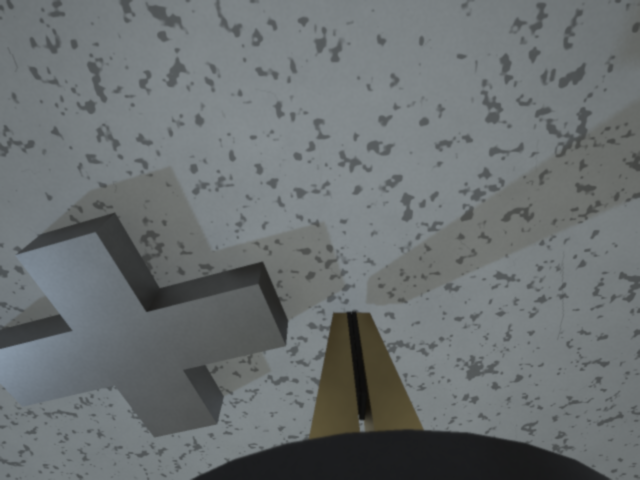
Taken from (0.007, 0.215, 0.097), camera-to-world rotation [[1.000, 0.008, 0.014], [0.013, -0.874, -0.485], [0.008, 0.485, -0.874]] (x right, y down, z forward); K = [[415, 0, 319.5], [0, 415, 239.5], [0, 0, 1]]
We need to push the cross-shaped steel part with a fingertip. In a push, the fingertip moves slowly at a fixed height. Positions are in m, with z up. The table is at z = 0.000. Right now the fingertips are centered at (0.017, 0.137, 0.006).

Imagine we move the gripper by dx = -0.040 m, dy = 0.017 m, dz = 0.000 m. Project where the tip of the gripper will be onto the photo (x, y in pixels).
(200, 273)

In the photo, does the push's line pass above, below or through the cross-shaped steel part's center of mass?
Above it

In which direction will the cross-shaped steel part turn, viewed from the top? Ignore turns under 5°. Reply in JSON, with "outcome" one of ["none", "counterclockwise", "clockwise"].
{"outcome": "counterclockwise"}

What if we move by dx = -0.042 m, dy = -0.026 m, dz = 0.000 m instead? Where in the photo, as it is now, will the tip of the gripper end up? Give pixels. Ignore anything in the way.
(213, 386)
